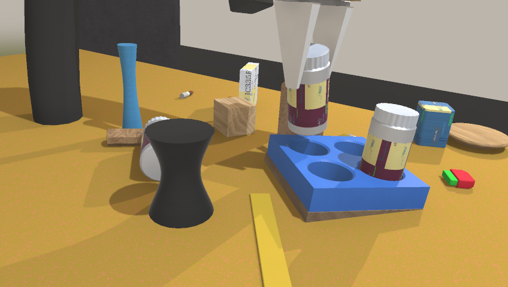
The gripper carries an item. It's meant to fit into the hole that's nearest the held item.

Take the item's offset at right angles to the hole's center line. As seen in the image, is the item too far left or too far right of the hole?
Too far left
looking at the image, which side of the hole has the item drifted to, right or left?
left
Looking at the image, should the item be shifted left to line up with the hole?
No
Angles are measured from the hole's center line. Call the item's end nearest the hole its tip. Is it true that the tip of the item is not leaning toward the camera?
Yes
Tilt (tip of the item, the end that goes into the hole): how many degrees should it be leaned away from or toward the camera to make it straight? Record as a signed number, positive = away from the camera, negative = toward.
-14°
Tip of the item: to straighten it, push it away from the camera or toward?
Toward
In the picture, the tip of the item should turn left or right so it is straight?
left
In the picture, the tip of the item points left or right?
right
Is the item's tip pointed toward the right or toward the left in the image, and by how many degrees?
Toward the right, 9°
